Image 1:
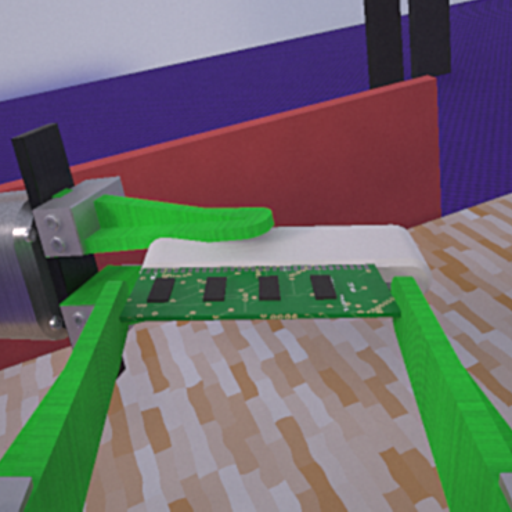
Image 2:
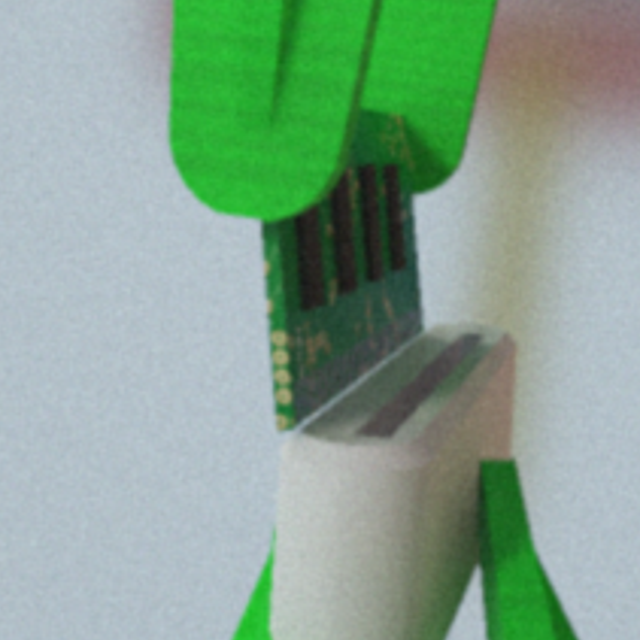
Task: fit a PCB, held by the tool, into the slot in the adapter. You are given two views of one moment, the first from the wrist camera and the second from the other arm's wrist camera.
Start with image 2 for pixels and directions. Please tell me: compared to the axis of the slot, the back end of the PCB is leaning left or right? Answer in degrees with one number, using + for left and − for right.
8
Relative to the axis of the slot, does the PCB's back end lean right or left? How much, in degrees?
8° left
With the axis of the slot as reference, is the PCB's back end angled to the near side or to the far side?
far side
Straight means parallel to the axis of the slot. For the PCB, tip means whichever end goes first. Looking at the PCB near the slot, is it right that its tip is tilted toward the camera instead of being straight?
Yes
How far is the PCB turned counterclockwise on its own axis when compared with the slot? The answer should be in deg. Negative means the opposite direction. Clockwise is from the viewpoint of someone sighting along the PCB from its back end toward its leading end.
0
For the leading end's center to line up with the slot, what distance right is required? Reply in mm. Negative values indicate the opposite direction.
7.8
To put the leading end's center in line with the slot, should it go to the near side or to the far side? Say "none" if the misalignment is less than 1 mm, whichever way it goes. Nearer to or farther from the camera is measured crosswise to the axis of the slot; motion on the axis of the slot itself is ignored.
far side
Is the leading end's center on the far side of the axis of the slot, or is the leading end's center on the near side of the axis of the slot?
near side
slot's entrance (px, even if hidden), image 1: (273, 289)
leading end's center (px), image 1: (258, 268)
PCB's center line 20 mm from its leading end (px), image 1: (259, 298)
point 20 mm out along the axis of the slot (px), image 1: (276, 332)
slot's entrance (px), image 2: (434, 373)
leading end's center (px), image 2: (366, 371)
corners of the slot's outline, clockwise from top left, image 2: (352, 434), (462, 332), (486, 334), (389, 438)
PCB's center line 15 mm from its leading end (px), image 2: (356, 239)
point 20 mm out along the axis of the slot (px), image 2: (444, 201)
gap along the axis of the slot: 0.3 mm
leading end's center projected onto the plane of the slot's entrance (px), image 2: (366, 374)
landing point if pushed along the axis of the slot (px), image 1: (258, 267)
